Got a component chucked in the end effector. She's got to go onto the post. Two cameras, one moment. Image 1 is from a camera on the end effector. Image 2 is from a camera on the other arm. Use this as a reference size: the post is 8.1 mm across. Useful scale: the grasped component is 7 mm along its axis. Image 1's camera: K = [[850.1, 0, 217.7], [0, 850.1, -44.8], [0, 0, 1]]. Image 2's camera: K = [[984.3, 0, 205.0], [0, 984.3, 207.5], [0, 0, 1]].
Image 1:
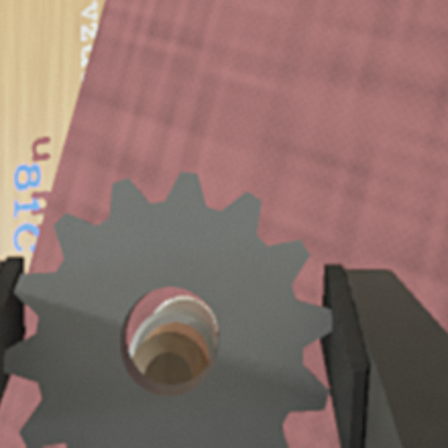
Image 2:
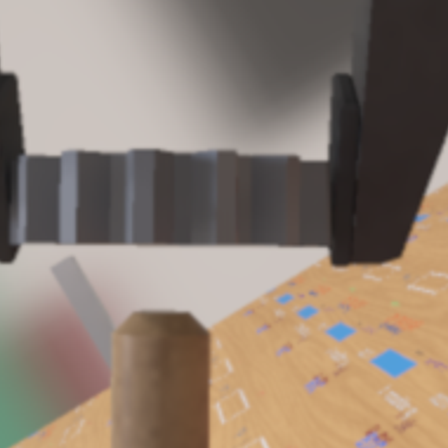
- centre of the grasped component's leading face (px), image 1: (172, 334)
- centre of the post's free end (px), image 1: (168, 379)
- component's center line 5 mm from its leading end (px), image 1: (170, 338)
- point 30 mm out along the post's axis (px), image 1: (148, 435)
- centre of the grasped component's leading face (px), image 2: (172, 245)
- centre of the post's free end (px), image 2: (161, 311)
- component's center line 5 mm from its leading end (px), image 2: (172, 188)
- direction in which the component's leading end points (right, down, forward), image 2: [-0.01, 1.00, -0.04]
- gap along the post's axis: 5.5 mm
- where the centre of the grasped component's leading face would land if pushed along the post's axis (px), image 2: (171, 309)
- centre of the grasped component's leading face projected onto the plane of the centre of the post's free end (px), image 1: (174, 330)
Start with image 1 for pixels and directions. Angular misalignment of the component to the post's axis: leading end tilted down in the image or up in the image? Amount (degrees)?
0.4 degrees up
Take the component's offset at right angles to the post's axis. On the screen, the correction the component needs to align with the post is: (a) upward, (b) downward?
(b) downward
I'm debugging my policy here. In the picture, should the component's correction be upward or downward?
Downward
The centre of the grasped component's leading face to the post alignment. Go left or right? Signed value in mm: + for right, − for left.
-0.6
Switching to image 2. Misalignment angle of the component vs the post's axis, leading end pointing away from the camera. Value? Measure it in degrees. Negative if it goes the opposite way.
0.4
